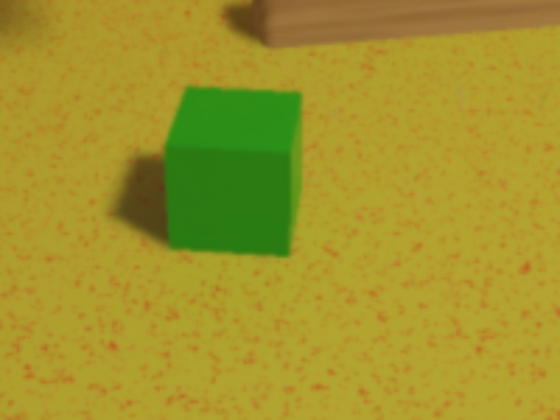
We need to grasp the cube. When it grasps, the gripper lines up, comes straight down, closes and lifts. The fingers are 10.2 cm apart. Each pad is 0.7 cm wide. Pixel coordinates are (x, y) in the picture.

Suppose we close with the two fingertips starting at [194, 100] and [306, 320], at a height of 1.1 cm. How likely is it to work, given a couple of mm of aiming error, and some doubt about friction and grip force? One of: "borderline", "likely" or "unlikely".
likely
